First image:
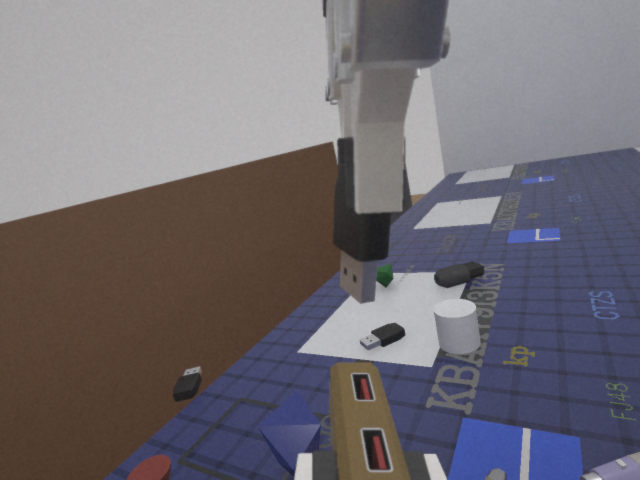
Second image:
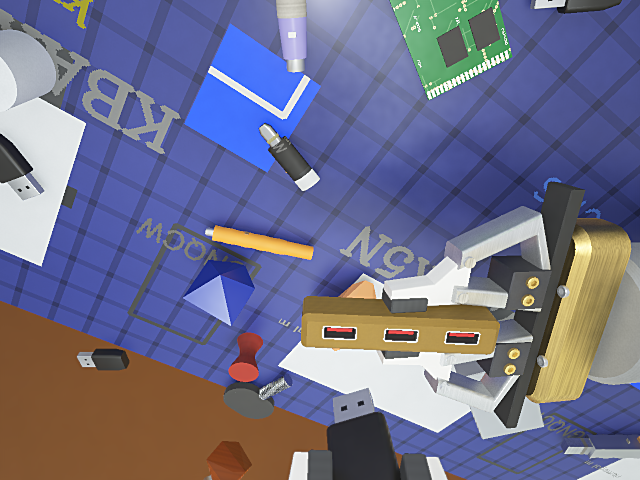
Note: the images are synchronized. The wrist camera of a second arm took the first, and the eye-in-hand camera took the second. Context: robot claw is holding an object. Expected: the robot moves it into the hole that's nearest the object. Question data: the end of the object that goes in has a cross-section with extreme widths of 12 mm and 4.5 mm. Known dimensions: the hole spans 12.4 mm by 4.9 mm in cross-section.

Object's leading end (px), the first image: (356, 293)
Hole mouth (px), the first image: (362, 386)
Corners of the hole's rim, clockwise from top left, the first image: (351, 373), (367, 374), (374, 400), (356, 400)
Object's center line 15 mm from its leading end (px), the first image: (359, 239)
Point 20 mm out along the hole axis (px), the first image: (366, 323)
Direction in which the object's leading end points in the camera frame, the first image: [-0.02, 0.96, 0.29]
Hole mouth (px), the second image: (339, 333)
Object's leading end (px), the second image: (352, 397)
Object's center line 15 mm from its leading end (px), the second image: (358, 436)
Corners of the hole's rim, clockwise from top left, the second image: (323, 326), (356, 328), (355, 339), (323, 337)
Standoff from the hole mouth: 30.2 mm
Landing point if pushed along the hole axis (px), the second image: (346, 341)
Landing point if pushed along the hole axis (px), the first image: (351, 392)

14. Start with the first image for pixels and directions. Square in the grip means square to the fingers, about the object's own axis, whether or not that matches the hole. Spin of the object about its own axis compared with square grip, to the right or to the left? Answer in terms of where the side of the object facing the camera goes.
Right

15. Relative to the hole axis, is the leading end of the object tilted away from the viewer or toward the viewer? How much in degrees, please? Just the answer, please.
2° away

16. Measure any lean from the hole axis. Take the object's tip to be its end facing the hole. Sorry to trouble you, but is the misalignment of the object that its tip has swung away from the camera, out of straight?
Yes

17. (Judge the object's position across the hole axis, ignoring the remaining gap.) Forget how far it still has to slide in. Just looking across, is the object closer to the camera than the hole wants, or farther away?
closer

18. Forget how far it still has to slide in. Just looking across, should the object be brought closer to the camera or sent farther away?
farther away

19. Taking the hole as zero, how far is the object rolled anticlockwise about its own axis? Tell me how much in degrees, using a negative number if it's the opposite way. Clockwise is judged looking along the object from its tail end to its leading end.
+21

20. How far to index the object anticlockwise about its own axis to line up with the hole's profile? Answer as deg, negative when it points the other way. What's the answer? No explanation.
-21

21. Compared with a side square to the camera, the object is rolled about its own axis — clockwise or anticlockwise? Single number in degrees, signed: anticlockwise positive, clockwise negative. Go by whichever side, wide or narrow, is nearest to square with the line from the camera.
+29
